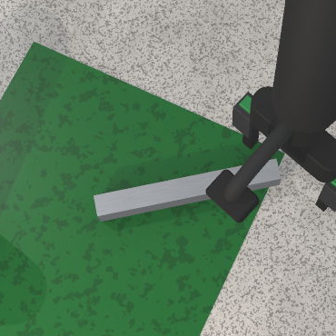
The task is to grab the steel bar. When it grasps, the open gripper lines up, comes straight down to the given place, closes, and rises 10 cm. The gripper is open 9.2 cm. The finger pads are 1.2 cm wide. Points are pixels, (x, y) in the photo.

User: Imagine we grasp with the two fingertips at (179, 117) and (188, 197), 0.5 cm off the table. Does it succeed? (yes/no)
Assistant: no
